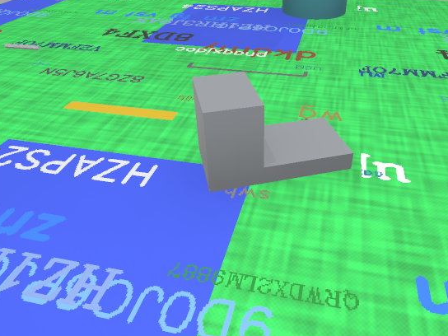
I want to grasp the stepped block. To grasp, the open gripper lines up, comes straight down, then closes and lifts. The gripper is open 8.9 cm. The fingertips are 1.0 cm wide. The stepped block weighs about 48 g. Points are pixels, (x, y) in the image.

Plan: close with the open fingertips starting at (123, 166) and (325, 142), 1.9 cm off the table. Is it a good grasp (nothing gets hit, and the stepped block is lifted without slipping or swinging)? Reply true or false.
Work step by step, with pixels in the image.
Way in: clear.
The fingers overlap it by 2.2 cm from their tips.
Width at the pads: 2.5 cm
Once gripped, the pads press on it head-on.
Weight: about 48 g
Center of mass: (248, 135), 2.0 cm horizontally from the middle of where it's gripped
The pads can hold that.
Answer: true
